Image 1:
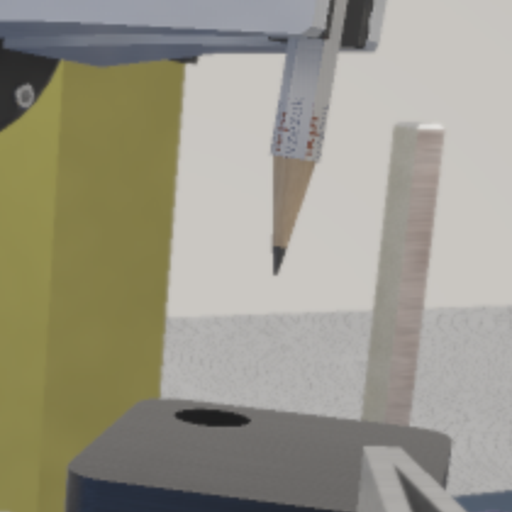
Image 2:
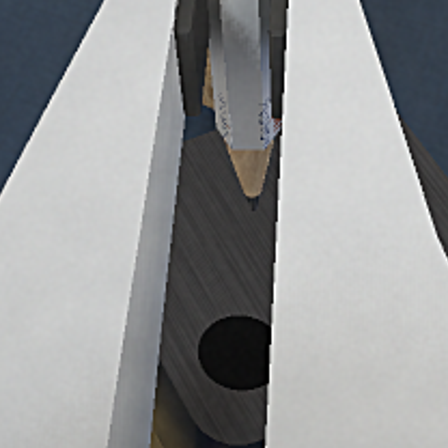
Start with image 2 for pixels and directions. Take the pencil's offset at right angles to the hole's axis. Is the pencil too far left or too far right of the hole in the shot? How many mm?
Left, 1.4 mm
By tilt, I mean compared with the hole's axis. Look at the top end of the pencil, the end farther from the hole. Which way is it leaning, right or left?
Left
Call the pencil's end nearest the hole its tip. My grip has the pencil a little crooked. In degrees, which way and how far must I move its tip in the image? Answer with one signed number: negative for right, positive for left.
6°
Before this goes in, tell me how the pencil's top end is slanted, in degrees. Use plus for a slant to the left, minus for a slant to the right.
+6°
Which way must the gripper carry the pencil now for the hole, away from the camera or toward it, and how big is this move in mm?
Toward the camera, 10.1 mm.
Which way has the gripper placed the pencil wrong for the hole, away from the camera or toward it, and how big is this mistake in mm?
Away from the camera, 10.1 mm.
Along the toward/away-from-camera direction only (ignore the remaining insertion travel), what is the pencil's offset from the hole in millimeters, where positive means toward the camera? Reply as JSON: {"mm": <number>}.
{"mm": -10.1}
